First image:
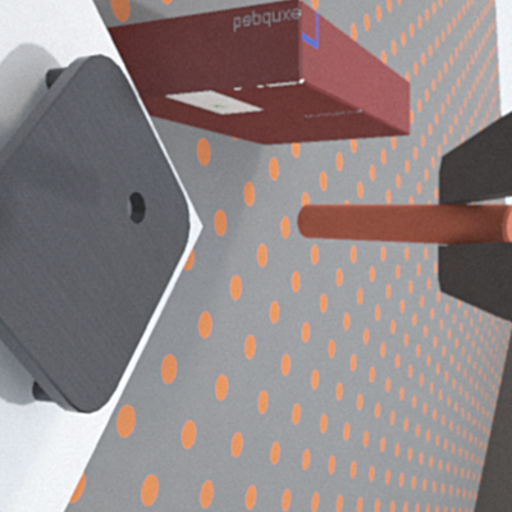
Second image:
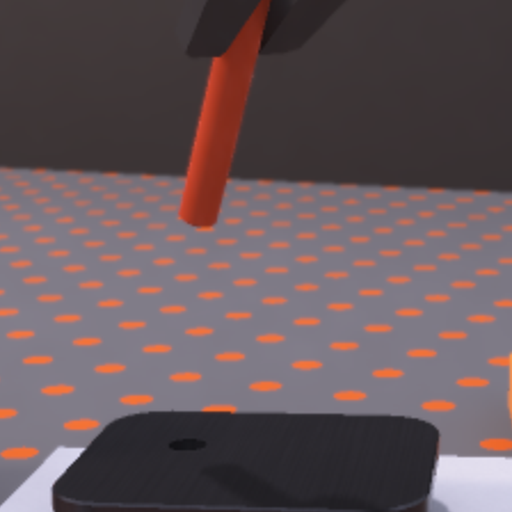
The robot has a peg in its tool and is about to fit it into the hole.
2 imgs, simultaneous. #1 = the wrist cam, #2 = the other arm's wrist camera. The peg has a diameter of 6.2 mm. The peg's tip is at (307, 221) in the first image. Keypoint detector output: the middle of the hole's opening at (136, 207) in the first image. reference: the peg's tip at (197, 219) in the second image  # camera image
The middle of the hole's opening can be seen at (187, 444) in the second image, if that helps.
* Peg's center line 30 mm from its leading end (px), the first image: (450, 224)
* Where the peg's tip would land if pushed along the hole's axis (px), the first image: (137, 225)
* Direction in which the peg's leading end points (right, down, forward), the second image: [-0.25, 0.85, 0.47]
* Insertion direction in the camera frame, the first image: [-0.91, -0.02, 0.41]

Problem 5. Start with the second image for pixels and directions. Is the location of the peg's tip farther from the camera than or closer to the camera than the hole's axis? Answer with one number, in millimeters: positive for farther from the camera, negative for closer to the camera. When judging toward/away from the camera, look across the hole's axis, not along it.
1.9
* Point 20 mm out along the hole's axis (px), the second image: (182, 325)
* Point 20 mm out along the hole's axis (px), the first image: (224, 204)

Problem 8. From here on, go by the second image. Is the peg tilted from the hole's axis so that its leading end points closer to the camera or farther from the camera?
Farther

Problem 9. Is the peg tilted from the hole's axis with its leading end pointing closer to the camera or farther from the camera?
Farther

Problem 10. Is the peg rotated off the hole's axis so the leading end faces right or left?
Left

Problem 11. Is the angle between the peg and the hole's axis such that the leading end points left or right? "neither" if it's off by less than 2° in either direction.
Left
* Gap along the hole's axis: 36.7 mm
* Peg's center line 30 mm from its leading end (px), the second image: (238, 42)
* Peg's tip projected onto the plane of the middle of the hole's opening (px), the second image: (204, 440)

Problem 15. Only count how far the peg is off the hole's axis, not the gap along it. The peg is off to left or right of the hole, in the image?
Right

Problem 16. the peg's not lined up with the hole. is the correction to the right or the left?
to the left
